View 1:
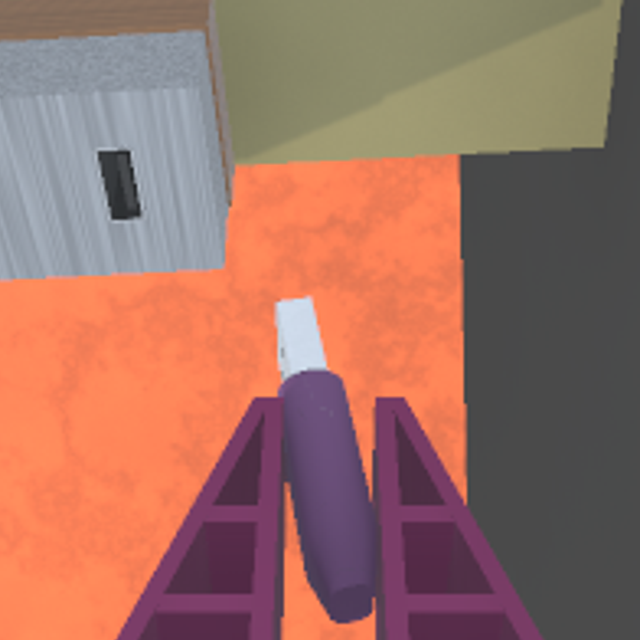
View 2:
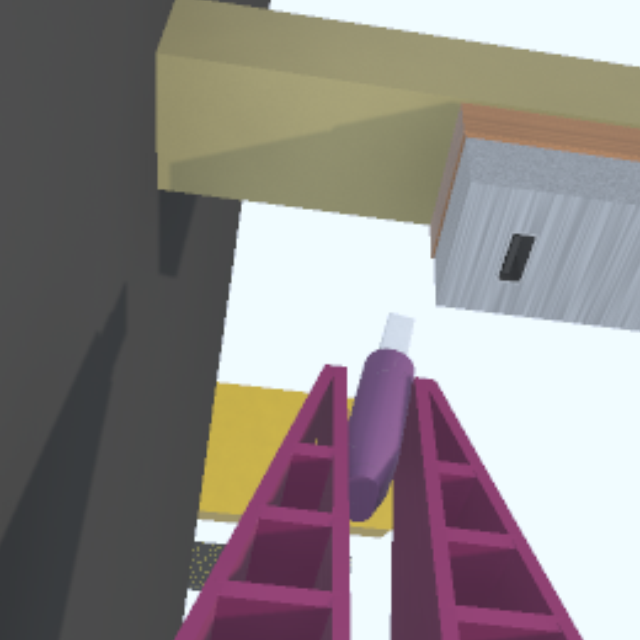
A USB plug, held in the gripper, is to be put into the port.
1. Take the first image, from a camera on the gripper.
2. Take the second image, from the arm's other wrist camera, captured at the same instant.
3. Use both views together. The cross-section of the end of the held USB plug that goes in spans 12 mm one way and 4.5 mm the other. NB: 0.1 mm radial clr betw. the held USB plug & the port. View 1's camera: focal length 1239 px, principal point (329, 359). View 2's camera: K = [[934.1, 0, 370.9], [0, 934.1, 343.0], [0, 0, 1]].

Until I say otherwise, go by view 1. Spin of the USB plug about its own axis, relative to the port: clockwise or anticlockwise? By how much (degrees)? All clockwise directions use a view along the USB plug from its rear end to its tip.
Clockwise, 3°
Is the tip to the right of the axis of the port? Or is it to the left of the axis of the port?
Right
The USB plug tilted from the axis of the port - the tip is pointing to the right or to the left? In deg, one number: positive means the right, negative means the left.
-11
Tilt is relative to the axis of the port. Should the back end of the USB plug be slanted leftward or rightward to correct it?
It should be slanted leftward.
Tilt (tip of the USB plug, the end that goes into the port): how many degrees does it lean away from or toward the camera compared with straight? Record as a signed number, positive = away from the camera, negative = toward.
-7°
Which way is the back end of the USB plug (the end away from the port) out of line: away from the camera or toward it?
Away from the camera
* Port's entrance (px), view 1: (120, 185)
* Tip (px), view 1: (293, 328)
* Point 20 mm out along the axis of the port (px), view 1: (104, 275)
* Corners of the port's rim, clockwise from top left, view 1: (96, 151), (129, 149), (143, 218), (111, 219)
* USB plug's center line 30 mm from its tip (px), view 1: (336, 532)
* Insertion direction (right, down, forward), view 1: [-0.01, -0.70, 0.72]
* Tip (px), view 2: (394, 342)
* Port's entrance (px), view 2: (516, 258)
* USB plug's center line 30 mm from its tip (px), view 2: (368, 456)
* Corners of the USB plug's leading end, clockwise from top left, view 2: (389, 311), (415, 318), (398, 372), (374, 365)
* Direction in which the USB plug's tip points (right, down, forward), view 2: [0.15, -0.56, 0.81]
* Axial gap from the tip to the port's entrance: 3.00 cm
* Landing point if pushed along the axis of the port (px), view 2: (394, 234)
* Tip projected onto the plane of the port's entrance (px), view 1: (295, 187)
